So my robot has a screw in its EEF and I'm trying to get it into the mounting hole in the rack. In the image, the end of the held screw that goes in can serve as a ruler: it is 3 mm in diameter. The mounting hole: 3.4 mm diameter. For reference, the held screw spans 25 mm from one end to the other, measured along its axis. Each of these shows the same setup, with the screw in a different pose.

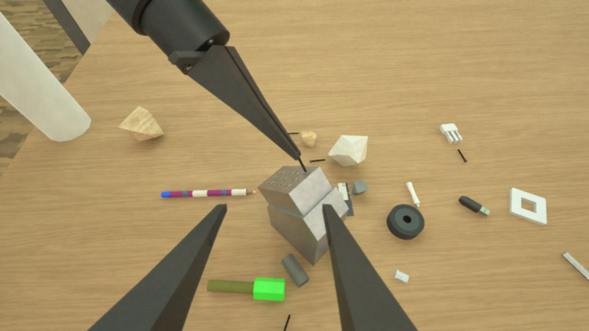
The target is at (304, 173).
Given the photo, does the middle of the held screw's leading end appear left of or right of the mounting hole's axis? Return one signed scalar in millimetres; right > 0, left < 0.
3
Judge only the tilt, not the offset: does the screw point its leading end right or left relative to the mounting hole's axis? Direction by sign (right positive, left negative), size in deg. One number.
-3
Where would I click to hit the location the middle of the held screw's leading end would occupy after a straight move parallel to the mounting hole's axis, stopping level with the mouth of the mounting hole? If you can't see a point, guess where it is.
(305, 171)
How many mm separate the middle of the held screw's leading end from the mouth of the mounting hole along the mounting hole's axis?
0 mm

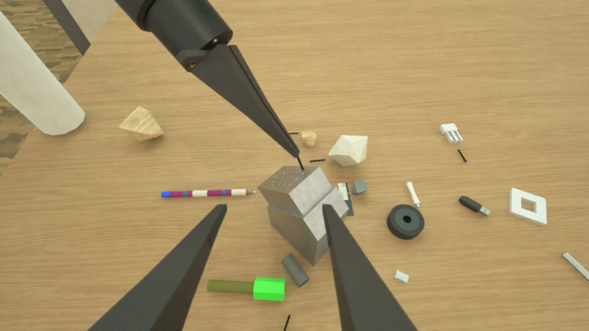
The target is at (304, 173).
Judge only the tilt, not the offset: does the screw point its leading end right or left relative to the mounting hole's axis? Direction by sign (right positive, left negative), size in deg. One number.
-9
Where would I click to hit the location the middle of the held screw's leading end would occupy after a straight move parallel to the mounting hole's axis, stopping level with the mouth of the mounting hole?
(303, 170)
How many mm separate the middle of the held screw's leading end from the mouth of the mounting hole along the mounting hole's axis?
1 mm

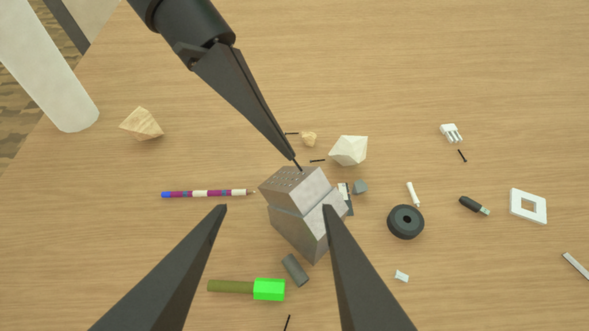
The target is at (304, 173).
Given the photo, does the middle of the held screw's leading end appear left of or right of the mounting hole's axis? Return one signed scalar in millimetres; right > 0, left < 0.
-1
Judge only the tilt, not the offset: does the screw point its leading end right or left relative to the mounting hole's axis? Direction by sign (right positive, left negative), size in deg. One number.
4
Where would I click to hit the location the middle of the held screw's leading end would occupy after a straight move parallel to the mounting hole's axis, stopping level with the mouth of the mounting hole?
(302, 172)
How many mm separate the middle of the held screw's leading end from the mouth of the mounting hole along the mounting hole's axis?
1 mm

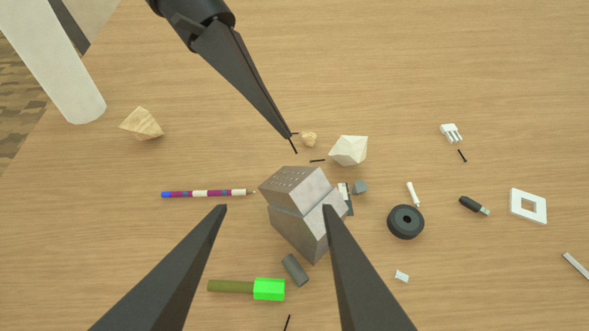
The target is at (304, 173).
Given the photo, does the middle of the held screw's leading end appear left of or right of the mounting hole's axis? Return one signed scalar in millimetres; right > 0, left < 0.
5
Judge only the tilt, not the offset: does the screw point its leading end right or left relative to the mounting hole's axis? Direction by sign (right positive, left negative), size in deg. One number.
-4
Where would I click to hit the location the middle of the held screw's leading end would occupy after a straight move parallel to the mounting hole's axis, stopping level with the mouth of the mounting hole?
(306, 170)
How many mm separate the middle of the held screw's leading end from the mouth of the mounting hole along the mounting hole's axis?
21 mm

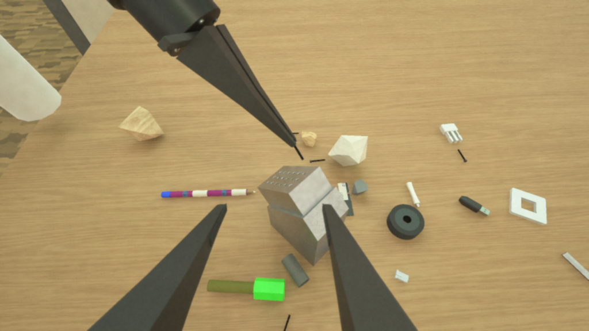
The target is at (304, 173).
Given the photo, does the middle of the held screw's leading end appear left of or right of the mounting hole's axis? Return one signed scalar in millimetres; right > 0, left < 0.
7
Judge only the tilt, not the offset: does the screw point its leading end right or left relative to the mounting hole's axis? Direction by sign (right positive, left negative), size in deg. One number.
0
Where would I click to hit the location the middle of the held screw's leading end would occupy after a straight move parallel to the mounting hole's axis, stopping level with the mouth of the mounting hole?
(309, 170)
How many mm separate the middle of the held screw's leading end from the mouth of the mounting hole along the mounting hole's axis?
14 mm

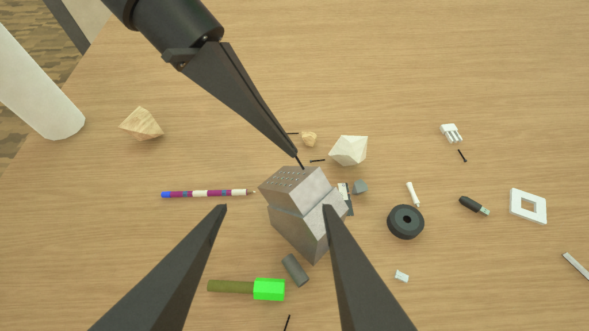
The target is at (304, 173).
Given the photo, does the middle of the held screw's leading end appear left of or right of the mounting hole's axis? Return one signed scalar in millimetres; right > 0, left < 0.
2
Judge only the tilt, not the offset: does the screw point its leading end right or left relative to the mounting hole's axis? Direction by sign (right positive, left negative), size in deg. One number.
0
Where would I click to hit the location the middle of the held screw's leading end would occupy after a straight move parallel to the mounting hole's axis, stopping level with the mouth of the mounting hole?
(305, 172)
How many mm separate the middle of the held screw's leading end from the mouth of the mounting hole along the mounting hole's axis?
4 mm

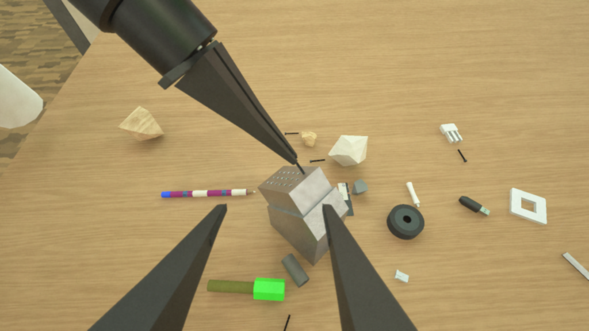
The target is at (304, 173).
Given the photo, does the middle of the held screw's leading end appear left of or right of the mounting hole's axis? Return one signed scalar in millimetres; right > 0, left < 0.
0
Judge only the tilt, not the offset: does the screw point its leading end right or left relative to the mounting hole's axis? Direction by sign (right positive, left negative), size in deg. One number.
3
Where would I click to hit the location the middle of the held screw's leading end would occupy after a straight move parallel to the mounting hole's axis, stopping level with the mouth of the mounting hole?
(304, 173)
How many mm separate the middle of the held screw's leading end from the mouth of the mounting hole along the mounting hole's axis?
0 mm
